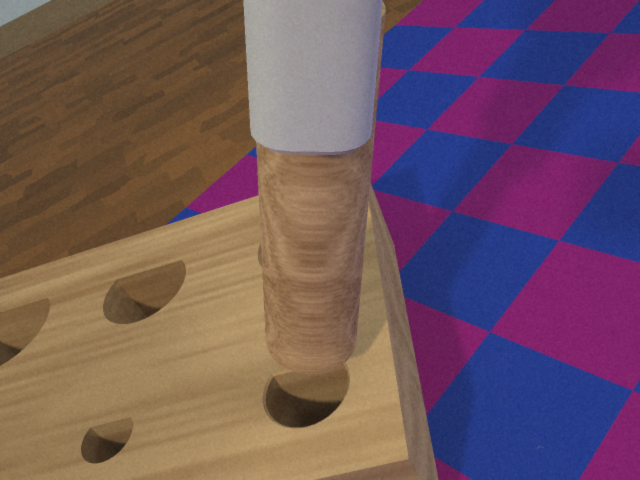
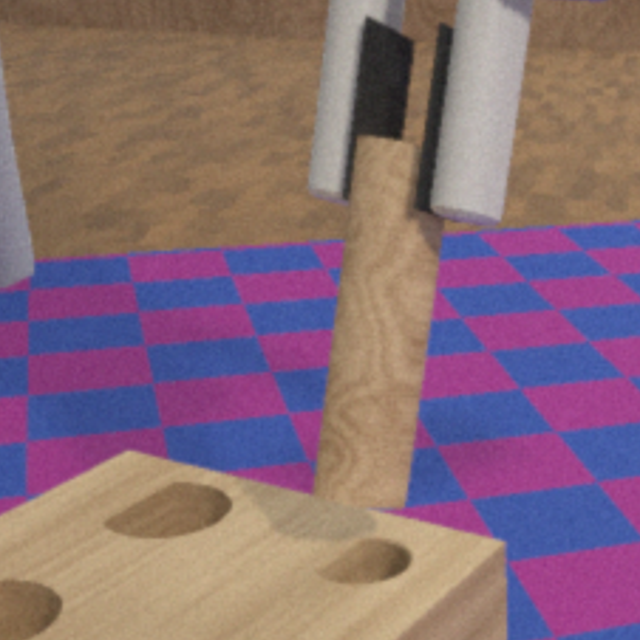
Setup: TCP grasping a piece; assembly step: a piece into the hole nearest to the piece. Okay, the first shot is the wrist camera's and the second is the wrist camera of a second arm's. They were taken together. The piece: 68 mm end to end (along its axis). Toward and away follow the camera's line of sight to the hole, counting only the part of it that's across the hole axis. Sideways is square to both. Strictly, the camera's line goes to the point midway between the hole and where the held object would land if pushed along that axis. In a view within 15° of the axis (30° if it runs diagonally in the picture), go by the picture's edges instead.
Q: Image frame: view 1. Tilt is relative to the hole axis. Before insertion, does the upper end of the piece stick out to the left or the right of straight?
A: right
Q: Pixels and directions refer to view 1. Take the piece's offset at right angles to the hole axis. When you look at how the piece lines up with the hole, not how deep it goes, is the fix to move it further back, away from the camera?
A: No
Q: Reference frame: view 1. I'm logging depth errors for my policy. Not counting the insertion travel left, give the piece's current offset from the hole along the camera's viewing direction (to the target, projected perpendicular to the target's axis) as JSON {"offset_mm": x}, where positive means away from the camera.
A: {"offset_mm": 1.4}
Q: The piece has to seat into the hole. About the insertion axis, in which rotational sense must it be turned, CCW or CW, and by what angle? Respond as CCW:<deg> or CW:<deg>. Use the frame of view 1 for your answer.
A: CCW:2
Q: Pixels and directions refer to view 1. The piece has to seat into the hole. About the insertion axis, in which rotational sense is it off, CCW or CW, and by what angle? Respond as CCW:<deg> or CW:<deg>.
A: CW:2
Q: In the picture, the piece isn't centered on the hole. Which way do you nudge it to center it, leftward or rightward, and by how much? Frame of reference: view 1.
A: Leftward, 6.2 mm
